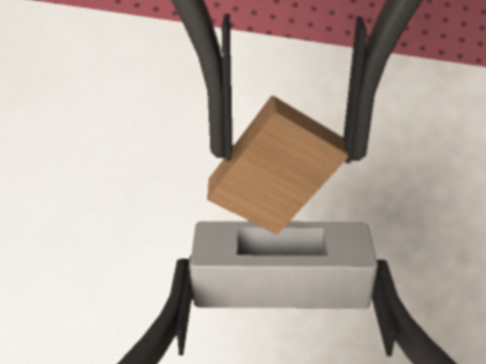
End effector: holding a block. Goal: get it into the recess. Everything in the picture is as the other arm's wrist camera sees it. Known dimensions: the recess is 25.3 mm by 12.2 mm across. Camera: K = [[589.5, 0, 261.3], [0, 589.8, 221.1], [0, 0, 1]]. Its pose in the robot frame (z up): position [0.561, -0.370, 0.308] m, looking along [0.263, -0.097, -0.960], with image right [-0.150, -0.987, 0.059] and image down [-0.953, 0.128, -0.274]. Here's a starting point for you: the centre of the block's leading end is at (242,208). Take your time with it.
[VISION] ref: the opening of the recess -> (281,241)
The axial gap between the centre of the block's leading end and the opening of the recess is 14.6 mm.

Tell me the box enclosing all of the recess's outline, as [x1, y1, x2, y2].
[236, 227, 327, 256]
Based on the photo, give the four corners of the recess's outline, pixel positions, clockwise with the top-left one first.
(237,227), (323,228), (327,256), (236,255)
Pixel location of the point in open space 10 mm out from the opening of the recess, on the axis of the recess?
(282,213)
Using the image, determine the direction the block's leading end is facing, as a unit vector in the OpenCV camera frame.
[-0.56, 0.64, 0.52]
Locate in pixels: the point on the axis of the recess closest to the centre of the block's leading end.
(283,200)
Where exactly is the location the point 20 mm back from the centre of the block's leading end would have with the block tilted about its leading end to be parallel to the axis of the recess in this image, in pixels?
(241,142)
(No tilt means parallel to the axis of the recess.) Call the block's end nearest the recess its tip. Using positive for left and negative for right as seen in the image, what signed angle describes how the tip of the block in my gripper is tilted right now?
34°
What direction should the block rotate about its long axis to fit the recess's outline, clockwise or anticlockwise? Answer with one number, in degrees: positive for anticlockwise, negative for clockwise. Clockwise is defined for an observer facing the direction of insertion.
-2
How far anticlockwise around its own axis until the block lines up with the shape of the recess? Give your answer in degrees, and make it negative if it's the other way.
-2
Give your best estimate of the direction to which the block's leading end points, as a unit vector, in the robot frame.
[-0.39, 0.59, -0.71]
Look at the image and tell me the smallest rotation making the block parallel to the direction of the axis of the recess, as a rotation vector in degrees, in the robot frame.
[-27, 6, 19]
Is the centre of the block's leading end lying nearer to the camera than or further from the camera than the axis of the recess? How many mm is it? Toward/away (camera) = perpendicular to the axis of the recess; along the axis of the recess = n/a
3.8 mm nearer
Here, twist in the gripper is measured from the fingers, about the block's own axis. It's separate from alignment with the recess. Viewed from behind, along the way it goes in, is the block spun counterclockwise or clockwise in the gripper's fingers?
counterclockwise
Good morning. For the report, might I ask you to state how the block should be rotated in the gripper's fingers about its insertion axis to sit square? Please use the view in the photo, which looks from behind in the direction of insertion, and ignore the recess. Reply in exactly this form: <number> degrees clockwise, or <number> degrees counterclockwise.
4 degrees clockwise
